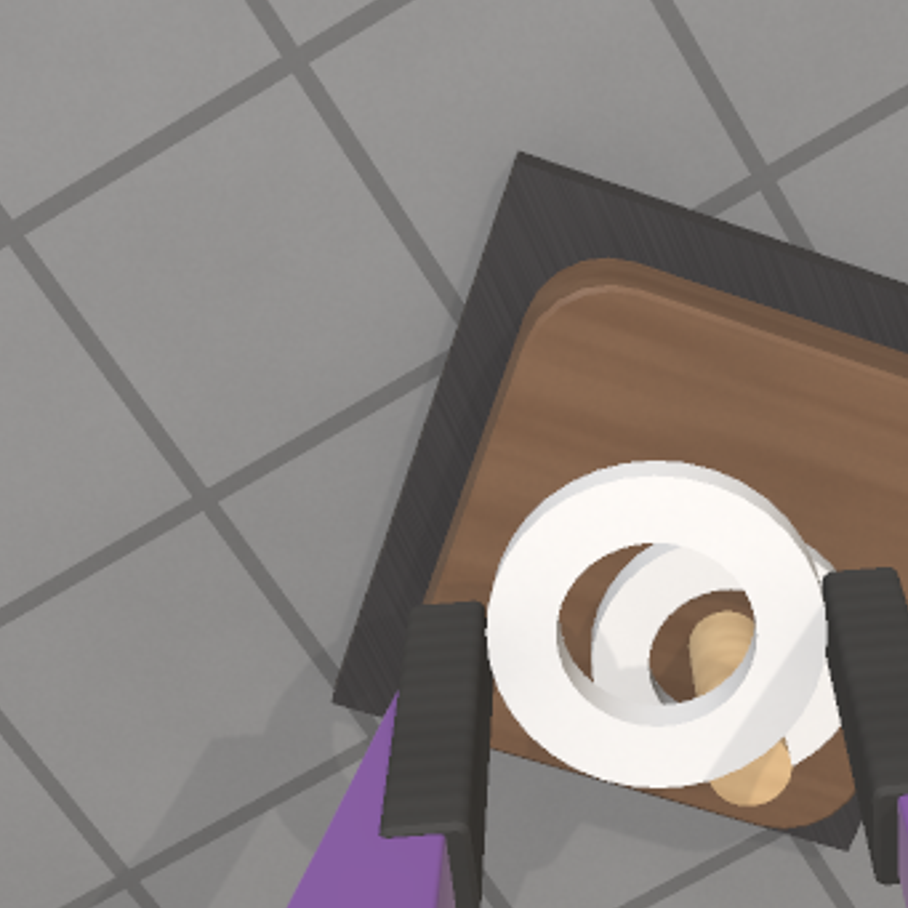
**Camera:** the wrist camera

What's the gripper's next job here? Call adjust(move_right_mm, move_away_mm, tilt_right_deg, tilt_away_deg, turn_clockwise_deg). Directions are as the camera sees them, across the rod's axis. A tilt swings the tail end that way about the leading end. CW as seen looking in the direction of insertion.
adjust(6.6, 23.6, 4, 3, 0)

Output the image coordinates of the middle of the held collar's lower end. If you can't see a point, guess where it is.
(657, 616)

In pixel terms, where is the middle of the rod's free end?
(750, 769)

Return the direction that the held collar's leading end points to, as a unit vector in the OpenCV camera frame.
[0.02, -0.31, 0.95]

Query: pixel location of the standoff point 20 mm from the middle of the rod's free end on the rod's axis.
(771, 879)

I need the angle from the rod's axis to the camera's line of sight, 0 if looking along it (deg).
31

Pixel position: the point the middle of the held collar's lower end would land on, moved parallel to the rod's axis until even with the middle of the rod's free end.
(652, 575)
